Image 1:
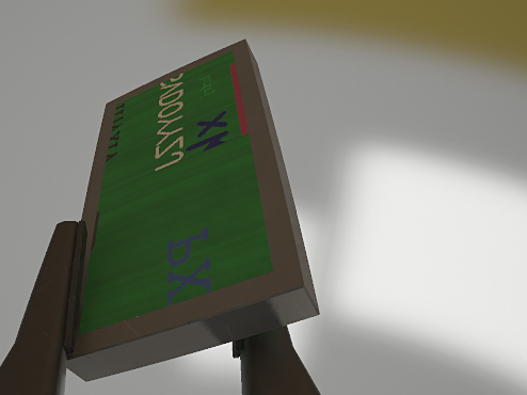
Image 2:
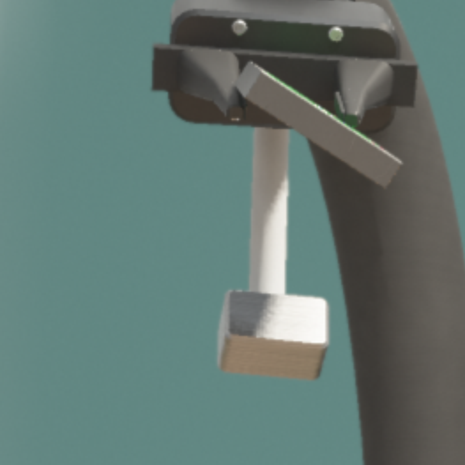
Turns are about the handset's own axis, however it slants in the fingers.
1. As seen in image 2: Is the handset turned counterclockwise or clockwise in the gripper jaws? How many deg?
30° clockwise
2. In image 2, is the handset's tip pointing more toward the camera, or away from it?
Toward
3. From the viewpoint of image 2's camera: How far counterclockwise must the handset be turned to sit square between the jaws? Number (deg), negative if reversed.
30
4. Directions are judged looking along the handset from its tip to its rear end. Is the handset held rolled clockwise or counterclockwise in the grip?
Clockwise
